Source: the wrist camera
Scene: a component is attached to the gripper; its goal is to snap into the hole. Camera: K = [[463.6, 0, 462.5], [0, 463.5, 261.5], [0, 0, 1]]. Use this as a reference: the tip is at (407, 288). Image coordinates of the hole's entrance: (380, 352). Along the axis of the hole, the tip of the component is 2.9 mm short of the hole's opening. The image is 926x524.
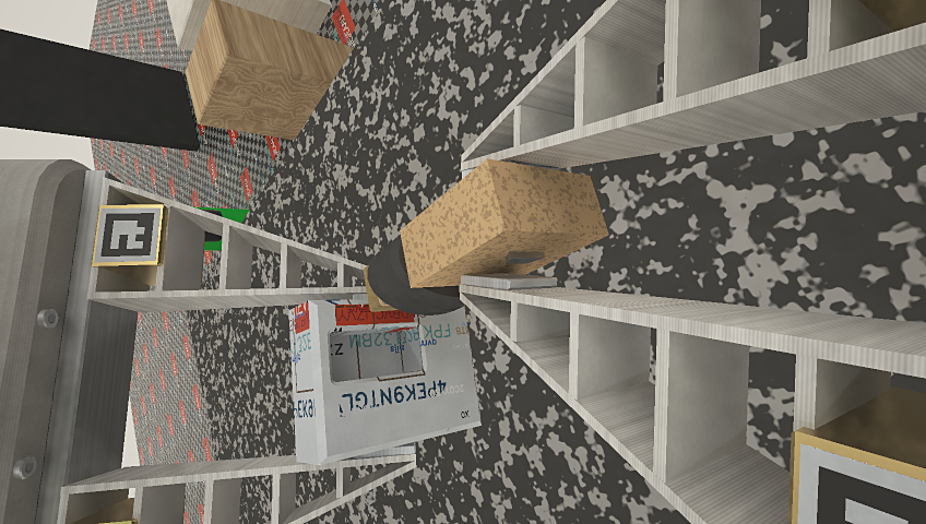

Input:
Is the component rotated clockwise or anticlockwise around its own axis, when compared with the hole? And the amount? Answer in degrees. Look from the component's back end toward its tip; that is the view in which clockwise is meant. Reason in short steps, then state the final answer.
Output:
Across its tip, its midline runs from (403, 269) to (411, 308)
Matched to the hole, that would run from (404, 269) to (410, 308)
So it's rolled about 2° anticlockwise
Answer: 2° anticlockwise
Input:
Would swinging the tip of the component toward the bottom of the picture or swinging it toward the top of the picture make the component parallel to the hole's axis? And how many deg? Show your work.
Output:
Tip at (407, 288)
50 mm back along its center line: (525, 216)
If it were straight, that would be at (536, 235)
The difference has a component of 21.2 px toward the top of the picture
At about 4.89 px/mm, that's 21.2 / 4.89 = 4.3 mm
Its back end leans asin(4.3 / 50) = 5° that way, so its tip points toward the bottom of the picture
Answer: 5° up
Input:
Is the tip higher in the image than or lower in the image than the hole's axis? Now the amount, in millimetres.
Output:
14.1 mm higher
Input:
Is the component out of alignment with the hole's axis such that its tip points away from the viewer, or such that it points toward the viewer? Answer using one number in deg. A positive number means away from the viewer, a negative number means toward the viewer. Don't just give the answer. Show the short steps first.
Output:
Tip at (407, 288)
50 mm back along its center line: (525, 216)
If it were straight, that would be at (536, 235)
The difference has a component of 3.1 px toward the viewer
At about 3.15 px/mm, that's 3.1 / 3.15 = 1.0 mm
Its back end leans asin(1.0 / 50) = 1° that way, so its tip points away from the viewer
Answer: 1
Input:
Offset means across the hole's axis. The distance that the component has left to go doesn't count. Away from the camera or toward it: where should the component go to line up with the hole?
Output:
Toward it
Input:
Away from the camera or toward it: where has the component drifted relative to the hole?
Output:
Away from it
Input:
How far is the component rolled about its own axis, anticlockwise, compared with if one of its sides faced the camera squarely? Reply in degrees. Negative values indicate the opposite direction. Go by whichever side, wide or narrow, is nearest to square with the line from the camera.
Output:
-25
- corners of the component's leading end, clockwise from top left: (363, 270), (440, 268), (447, 305), (370, 312)
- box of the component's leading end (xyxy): [363, 268, 447, 312]
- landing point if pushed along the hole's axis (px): (402, 291)
